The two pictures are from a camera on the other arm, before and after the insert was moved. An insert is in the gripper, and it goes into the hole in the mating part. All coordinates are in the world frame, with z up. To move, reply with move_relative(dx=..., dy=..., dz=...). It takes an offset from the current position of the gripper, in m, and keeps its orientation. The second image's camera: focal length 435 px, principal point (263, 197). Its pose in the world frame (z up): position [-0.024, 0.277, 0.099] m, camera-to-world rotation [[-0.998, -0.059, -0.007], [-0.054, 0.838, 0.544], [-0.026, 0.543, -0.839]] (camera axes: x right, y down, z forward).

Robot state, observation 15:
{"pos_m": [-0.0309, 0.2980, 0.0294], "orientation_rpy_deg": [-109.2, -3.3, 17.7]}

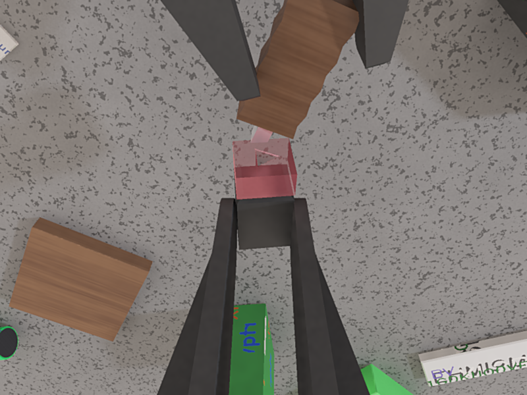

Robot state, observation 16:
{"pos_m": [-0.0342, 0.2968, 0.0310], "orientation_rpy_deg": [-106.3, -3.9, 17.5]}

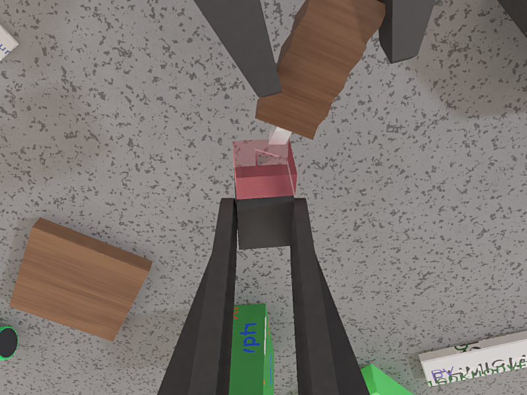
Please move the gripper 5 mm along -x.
move_relative(dx=-0.0050, dy=0.0000, dz=0.0000)
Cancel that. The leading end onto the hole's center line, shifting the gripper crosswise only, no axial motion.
move_relative(dx=0.0019, dy=-0.0002, dz=-0.0011)
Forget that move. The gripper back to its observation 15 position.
move_relative(dx=0.0033, dy=0.0012, dz=-0.0016)
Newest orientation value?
[-106.3, -3.9, 17.5]
